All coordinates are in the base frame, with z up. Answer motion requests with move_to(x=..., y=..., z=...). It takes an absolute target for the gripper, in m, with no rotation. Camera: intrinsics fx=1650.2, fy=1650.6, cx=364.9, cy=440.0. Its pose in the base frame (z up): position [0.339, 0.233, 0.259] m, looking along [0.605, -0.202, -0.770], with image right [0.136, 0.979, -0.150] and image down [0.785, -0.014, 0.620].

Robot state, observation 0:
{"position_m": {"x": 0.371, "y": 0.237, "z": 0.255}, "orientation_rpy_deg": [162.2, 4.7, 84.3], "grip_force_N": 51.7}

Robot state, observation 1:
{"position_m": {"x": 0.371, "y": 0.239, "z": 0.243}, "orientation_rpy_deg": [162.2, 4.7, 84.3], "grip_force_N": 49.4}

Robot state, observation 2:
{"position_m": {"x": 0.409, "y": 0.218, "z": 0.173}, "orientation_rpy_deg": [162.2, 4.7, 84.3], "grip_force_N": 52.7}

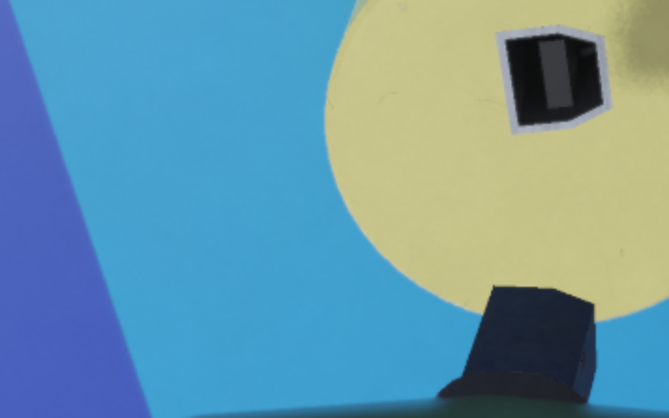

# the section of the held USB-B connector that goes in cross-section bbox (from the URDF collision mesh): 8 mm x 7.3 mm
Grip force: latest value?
52.7 N

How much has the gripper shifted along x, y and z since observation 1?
{"x": 0.038, "y": -0.021, "z": -0.070}

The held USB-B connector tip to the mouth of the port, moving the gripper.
move_to(x=0.406, y=0.217, z=0.138)

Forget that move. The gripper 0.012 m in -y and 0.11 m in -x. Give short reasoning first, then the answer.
Now at {"x": 0.409, "y": 0.218, "z": 0.173}
Move by {"x": -0.110, "y": -0.012, "z": 0.000}
x: 0.409 - 0.110 = 0.299
y: 0.218 - 0.012 = 0.206
z: 0.173 + 0.000 = 0.173
=> move_to(x=0.299, y=0.206, z=0.173)
